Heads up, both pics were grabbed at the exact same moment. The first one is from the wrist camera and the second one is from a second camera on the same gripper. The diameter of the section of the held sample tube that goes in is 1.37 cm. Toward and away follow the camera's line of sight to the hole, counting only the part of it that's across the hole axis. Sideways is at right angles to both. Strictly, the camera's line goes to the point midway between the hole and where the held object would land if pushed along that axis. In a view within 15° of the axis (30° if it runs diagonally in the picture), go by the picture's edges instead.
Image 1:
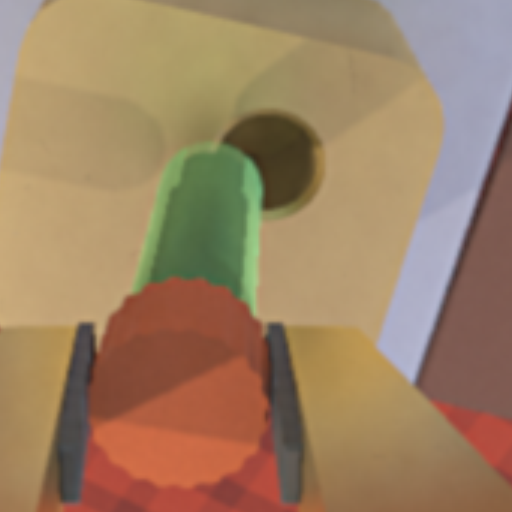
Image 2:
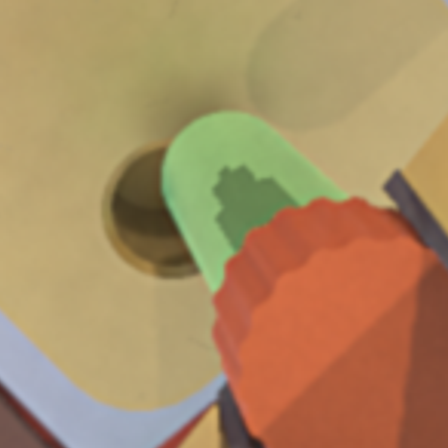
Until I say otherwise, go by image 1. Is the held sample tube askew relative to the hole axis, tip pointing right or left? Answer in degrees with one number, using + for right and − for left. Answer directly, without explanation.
+3
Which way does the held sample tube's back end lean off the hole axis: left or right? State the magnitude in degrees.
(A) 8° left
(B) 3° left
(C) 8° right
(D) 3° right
B
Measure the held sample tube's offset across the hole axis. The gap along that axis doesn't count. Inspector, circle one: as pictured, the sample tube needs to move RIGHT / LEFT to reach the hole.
Right
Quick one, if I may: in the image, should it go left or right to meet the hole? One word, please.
right
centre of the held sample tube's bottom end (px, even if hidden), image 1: (210, 188)
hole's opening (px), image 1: (266, 165)
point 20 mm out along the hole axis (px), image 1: (271, 217)
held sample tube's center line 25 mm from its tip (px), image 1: (199, 261)
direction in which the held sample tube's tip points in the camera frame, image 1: [0.07, -0.42, 0.91]
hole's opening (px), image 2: (174, 209)
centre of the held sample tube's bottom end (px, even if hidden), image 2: (225, 174)
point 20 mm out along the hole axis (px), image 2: (192, 263)
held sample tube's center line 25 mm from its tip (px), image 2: (269, 232)
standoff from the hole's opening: 9 mm
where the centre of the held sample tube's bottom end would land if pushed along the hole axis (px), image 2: (215, 154)
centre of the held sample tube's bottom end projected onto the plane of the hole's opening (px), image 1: (211, 165)
